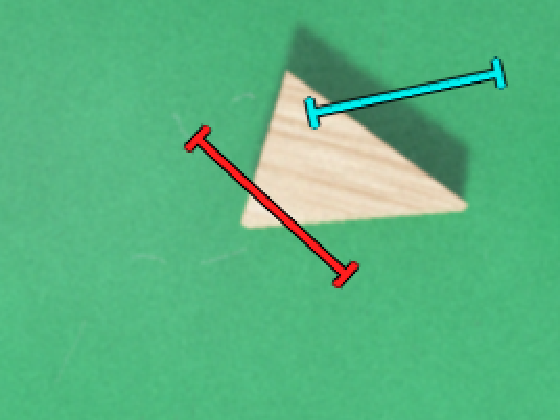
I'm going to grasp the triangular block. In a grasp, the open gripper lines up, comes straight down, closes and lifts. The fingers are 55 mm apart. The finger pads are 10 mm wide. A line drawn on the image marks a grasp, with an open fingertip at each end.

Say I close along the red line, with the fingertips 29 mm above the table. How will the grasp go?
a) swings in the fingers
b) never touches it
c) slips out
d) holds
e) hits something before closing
b
